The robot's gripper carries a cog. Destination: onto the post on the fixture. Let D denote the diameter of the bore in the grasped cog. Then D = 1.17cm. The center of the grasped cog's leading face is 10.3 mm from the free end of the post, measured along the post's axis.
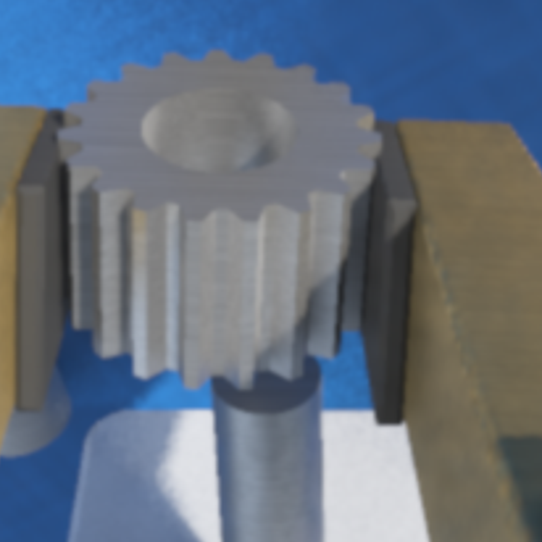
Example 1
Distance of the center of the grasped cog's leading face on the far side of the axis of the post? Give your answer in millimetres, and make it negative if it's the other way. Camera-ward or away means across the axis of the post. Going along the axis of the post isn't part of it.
-1.0

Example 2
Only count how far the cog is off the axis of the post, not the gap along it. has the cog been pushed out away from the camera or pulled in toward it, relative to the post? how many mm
pulled in toward the camera, 1.0 mm

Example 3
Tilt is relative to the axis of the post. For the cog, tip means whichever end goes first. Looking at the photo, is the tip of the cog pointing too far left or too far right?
It's pointing too far left.
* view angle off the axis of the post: 47°

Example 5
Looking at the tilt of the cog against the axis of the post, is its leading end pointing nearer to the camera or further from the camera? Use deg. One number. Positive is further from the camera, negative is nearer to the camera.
-3

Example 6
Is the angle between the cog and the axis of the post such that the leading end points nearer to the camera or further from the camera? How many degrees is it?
3° nearer
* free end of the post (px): (265, 374)
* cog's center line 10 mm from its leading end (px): (218, 180)
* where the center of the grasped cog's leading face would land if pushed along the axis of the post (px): (221, 384)
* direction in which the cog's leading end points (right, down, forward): [-0.02, 0.90, 0.44]
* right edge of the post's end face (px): (321, 371)
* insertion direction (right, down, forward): [0.05, 0.87, 0.49]
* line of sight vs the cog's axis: 52°
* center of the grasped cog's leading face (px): (216, 286)

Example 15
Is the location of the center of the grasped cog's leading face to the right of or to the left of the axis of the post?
left

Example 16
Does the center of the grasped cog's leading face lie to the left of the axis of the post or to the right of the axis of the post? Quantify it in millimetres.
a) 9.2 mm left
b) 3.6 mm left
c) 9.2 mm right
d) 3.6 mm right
b
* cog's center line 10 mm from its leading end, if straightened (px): (210, 184)
